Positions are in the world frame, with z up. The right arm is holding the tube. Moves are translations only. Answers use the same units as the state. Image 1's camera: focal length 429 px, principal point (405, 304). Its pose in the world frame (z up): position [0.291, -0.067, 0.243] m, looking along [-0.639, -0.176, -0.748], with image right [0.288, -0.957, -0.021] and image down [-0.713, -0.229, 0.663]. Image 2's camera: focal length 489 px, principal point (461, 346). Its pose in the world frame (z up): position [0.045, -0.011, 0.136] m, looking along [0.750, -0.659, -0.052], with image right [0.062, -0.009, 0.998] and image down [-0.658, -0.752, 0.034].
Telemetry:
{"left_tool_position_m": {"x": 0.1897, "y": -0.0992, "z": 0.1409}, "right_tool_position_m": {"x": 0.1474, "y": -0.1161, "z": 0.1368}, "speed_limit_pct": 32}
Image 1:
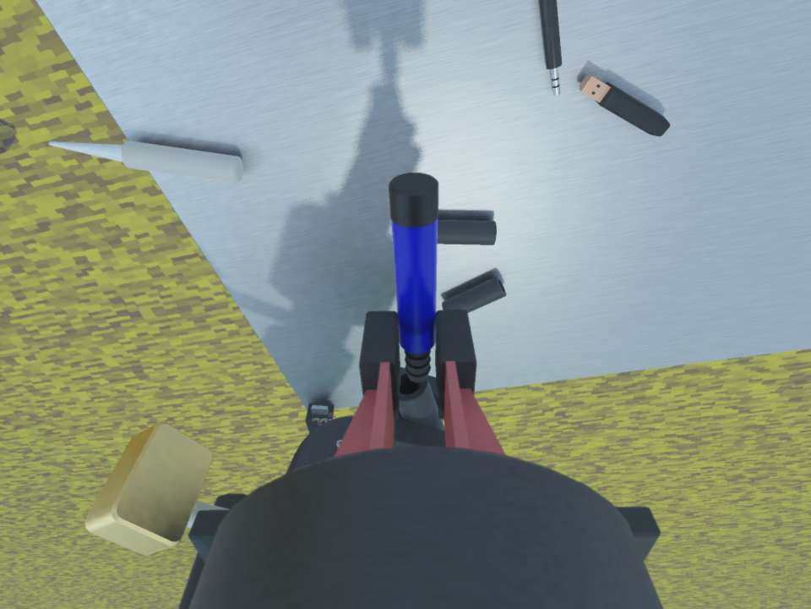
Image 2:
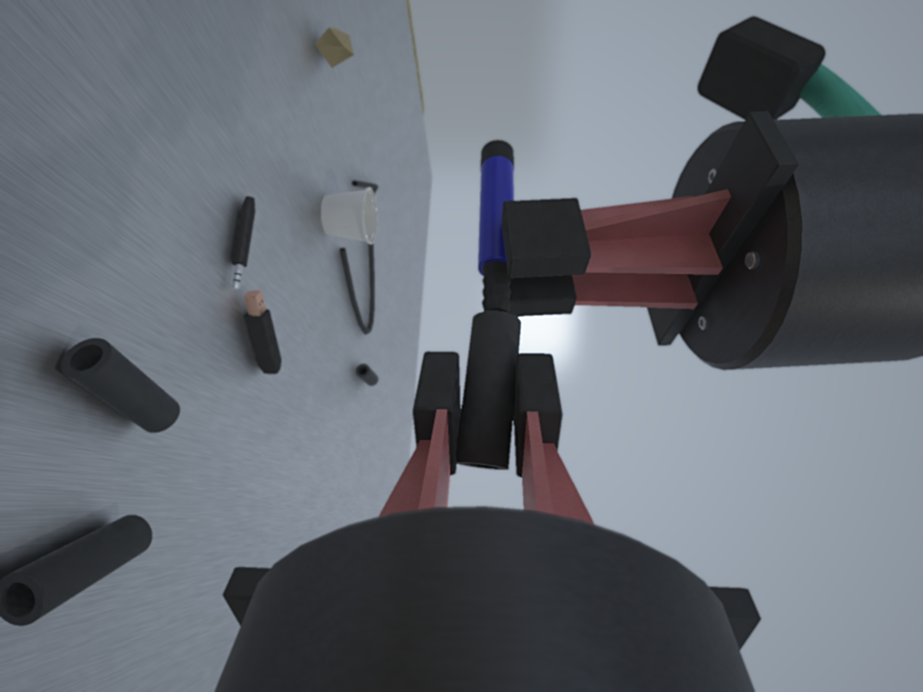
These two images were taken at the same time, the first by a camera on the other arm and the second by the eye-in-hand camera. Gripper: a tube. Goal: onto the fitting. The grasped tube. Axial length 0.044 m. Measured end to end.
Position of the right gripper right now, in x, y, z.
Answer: {"x": 0.1474, "y": -0.1161, "z": 0.1368}
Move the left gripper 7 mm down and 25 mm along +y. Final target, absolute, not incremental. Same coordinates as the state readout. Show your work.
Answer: Now at {"x": 0.1897, "y": -0.0992, "z": 0.1409}
Move by {"x": 0.0000, "y": 0.0250, "z": -0.0070}
x: 0.1897 + 0.0000 = 0.1897
y: -0.0992 + 0.0250 = -0.0742
z: 0.1409 - 0.0070 = 0.1339
So: {"x": 0.1897, "y": -0.0742, "z": 0.1339}
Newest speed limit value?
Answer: 32%
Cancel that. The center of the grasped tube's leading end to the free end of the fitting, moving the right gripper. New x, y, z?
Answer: {"x": 0.1532, "y": -0.1182, "z": 0.1366}
